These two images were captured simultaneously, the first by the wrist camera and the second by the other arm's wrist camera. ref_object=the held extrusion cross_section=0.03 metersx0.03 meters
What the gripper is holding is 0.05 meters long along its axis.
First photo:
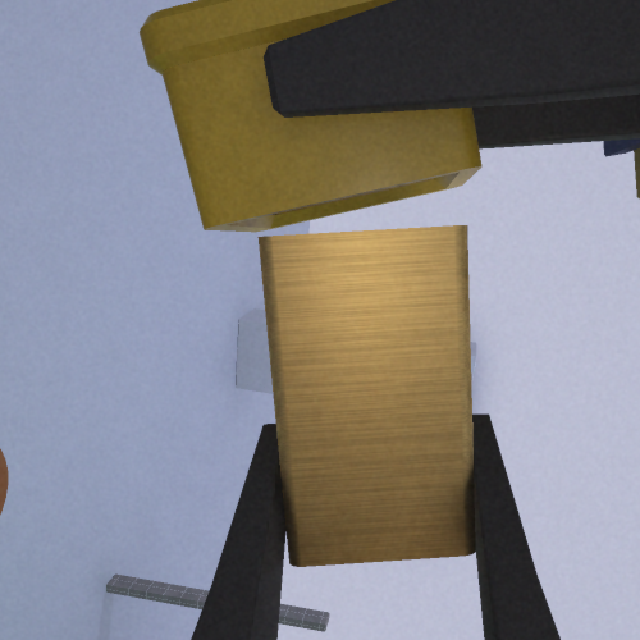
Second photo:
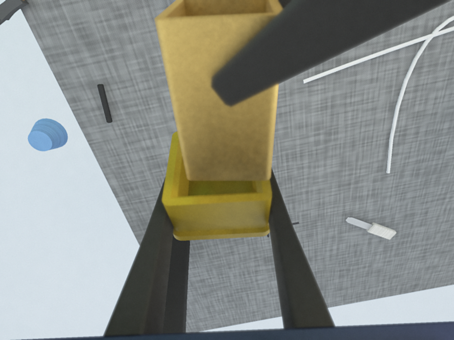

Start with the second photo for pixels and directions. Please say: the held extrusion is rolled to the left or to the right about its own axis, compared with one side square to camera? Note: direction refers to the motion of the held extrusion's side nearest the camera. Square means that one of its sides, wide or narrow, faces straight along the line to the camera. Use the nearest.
Left

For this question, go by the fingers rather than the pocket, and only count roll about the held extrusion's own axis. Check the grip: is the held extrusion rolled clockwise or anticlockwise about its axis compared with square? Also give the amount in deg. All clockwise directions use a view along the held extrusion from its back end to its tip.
4° clockwise

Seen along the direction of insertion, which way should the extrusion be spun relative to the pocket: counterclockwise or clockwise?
It should be spun counterclockwise.

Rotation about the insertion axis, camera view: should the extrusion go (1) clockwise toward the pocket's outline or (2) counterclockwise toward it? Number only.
2

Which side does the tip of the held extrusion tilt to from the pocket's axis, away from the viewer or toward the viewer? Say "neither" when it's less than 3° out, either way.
Toward

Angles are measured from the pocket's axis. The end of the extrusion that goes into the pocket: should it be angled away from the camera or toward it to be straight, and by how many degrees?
Away from the camera, 9°

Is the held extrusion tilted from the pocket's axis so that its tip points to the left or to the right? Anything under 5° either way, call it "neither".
neither

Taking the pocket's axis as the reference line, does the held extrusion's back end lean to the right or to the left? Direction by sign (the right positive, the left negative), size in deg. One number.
1

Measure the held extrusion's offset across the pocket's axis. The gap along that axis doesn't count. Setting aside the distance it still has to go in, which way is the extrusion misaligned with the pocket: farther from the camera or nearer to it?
Nearer

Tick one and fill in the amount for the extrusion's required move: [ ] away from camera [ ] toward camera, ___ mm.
Away from camera, 1.6 mm

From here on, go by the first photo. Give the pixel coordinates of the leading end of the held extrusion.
(362,233)

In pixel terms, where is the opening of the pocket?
(350,204)

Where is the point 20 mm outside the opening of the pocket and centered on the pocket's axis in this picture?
(375,322)

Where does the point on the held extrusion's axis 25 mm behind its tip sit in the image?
(371,385)

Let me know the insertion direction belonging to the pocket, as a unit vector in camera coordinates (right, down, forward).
[-0.21, -0.95, -0.24]

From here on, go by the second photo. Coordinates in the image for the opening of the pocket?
(216,161)

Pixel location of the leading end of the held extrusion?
(229,154)

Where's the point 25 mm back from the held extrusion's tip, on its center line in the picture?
(226,94)

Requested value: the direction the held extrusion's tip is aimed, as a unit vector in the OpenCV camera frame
[0.05, 0.75, 0.66]

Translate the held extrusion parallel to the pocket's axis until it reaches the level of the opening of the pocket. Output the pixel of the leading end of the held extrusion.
(230,162)

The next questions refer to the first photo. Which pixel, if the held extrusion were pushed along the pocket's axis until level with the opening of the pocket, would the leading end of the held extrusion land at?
(355,201)

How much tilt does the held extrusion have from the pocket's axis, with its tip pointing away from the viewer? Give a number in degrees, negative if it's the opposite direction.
0

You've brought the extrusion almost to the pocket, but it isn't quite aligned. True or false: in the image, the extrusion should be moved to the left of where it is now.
True

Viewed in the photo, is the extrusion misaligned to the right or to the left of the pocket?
Right
